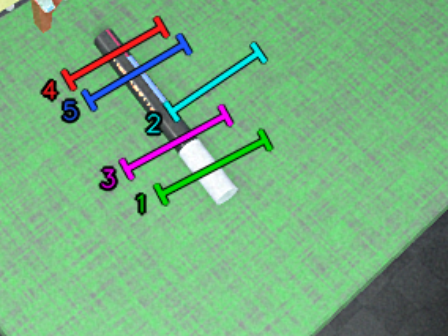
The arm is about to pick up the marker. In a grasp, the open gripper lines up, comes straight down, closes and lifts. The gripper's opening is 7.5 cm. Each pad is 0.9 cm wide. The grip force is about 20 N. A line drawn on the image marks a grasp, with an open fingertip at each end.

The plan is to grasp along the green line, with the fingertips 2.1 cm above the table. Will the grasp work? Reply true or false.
false
